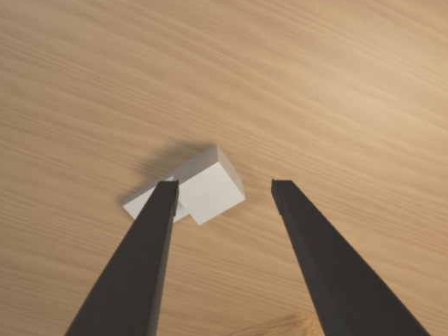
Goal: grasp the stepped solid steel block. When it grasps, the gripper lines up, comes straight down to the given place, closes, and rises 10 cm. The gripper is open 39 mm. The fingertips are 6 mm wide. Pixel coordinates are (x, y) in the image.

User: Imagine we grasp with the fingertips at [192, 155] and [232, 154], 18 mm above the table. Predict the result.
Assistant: It slips out as the fingers close.
